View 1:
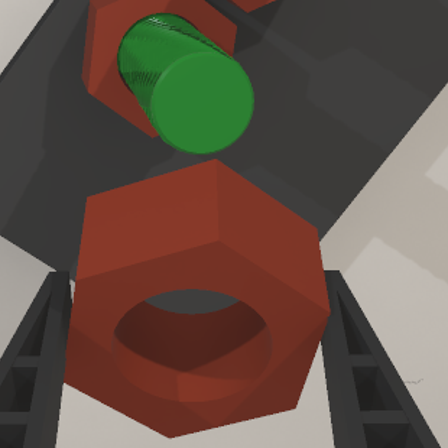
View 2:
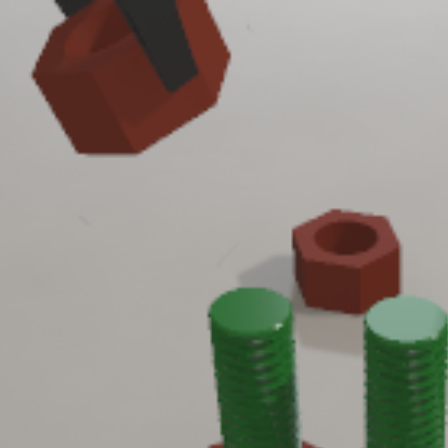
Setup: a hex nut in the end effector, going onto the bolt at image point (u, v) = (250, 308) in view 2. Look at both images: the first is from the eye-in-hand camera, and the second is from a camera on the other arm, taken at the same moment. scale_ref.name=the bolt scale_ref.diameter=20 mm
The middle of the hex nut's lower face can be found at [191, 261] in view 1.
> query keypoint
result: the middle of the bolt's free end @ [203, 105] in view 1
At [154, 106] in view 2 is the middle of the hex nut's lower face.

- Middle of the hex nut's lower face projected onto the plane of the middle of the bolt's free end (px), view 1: [146, 172]

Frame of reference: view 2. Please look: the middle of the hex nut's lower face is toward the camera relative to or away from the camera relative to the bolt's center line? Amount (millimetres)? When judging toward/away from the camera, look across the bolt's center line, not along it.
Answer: Away, 4.7 mm
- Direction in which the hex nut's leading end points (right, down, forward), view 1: [0.00, -0.61, 0.79]

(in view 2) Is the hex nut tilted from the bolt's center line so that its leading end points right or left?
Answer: Right

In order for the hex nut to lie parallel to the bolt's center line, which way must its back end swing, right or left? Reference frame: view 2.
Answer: Right
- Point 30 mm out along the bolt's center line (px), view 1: [243, 149]
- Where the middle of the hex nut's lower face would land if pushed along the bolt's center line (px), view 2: [180, 302]
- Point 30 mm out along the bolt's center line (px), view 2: [239, 179]
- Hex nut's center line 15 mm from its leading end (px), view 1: [191, 337]
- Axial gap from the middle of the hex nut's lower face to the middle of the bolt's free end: 43.8 mm

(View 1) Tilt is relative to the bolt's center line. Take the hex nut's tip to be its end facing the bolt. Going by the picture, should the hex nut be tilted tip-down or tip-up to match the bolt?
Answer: tip-down

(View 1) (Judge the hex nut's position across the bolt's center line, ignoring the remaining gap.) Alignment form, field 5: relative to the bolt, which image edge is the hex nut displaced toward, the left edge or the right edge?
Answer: Left edge

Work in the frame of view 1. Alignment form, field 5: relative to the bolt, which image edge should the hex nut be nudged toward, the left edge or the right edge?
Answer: Right edge
